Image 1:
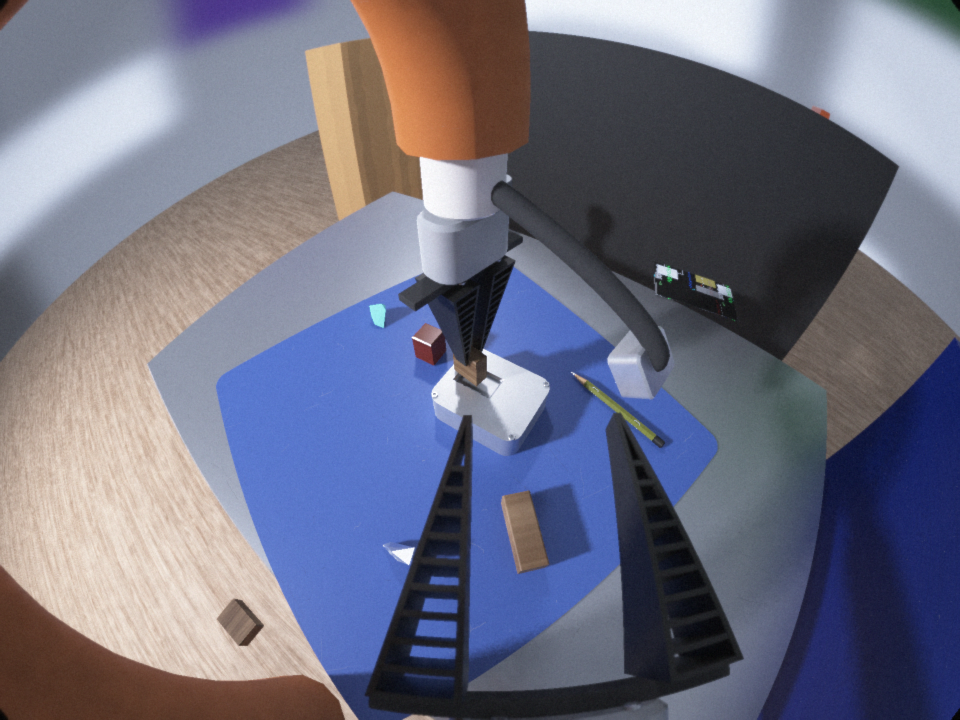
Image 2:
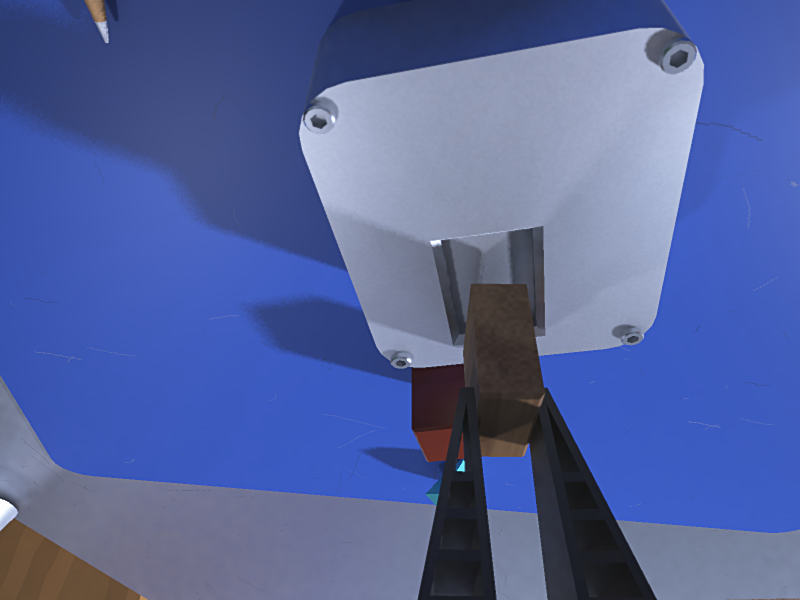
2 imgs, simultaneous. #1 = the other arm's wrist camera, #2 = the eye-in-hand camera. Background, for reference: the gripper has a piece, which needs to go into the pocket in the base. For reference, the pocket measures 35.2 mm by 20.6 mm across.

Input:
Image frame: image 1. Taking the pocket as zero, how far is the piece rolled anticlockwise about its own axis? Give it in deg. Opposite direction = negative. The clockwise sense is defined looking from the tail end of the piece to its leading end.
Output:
-10
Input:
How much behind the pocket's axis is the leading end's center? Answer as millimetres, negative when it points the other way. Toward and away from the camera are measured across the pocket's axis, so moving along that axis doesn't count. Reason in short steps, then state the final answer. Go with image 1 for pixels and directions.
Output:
Image 1: leading end at (470, 374), pocket at (478, 379)
Image 2: leading end at (492, 317), pocket at (493, 292)
Let g be the gap along the axis, d the offset away from image 1's camera, and s the offset to the right in image 1
s ≈ -7.2 mm
In image 1 it looks 4.9 mm out along the axis: 0.59 g + 0.81 d + 0.01 s = 4.9
In image 2 it looks -1.0 mm across the axis (right is positive): -0.83 d - 0.55 s = -1.0
Solving: g = 0.2 mm, d = 6.0 mm
Answer: 6.0
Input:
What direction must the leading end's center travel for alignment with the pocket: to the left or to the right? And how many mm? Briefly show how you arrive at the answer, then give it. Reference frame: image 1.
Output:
Leading end at (470, 374), pocket at (478, 379)
Gap along the axis ≈ 0.3 mm
Pushed straight in, it lands at (470, 374)
Its miss has a component of 8.0 px to the left
Scale that way ≈ 1.12 px/mm
Offset = 8.0 / 1.12 = 7.1 mm
Answer: 7.1 mm right
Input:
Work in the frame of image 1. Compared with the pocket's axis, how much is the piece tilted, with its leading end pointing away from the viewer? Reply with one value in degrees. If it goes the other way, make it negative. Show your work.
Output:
Leading end at (470, 374)
20 mm back along its center line: (469, 360)
If it were straight, that would be at (469, 360)
The difference has a component of 0.2 px away from the viewer
At about 0.9 px/mm, that's 0.2 / 0.9 = 0.2 mm
Its tail end leans asin(0.2 / 20) = 1° that way, so its leading end points toward the viewer
Answer: -1
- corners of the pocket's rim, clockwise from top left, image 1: (468, 363), (501, 380), (489, 396), (455, 378)
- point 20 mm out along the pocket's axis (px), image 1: (478, 365)
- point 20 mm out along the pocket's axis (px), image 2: (501, 359)
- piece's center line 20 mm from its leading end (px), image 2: (499, 384)
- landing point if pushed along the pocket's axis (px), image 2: (492, 317)
